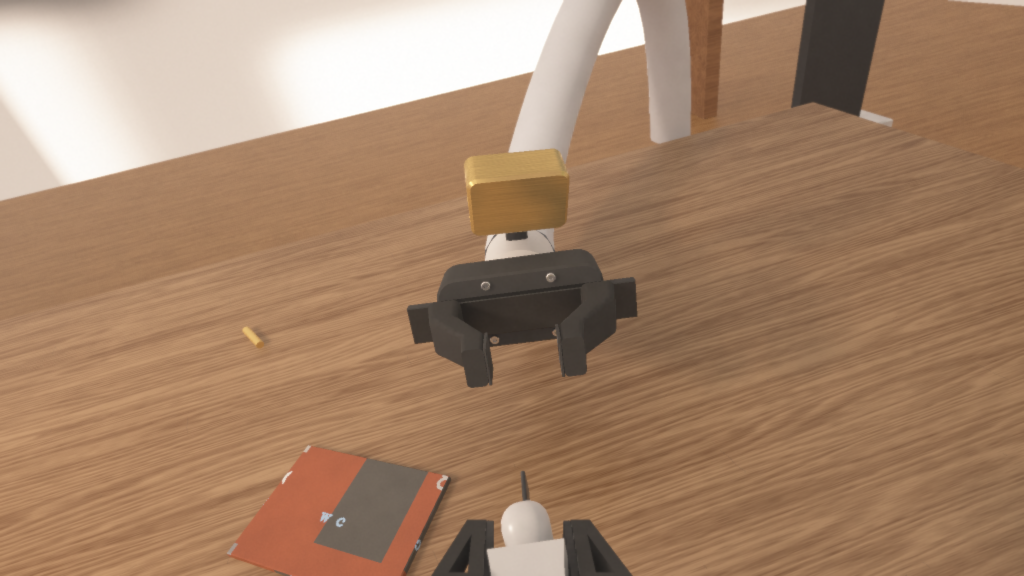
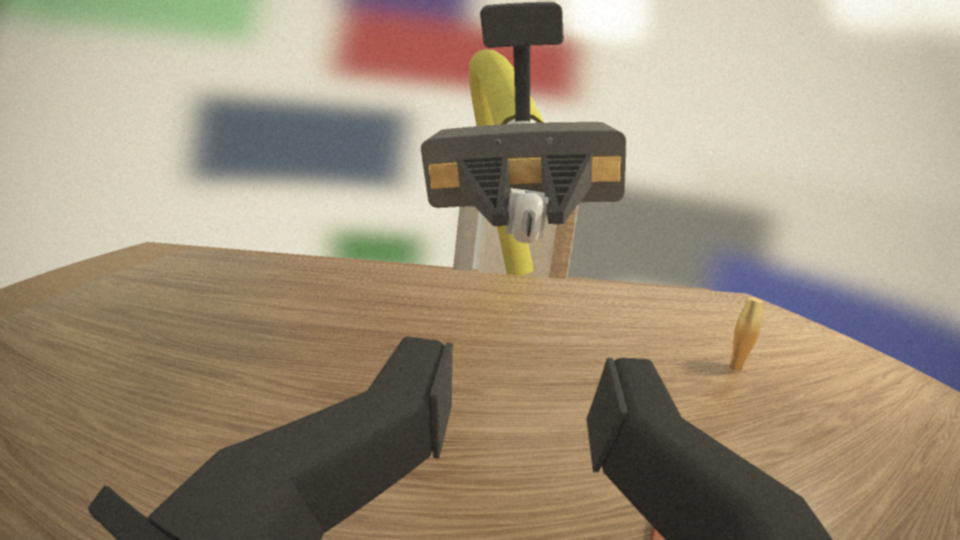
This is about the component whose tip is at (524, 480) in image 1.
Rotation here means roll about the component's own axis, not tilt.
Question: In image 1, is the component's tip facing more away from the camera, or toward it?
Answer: Away
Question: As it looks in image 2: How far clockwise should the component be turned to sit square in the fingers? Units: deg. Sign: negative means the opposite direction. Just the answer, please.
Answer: -10
